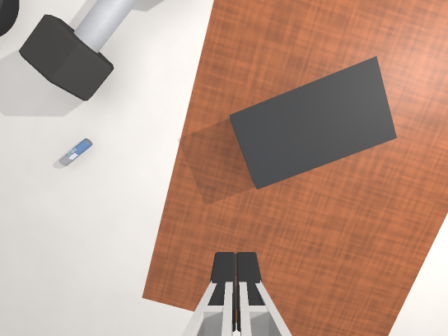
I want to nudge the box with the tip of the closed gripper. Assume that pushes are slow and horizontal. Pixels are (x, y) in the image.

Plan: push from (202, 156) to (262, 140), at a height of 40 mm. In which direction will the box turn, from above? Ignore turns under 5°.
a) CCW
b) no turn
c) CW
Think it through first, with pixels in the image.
In the image, it goes mostly right.
The center of mass is at (305, 128). Projected to the push's height, it's at (310, 127).
The push's line passes through the center of mass.
Pushing right, through the center of mass, slides it with almost no turn.
Answer: b
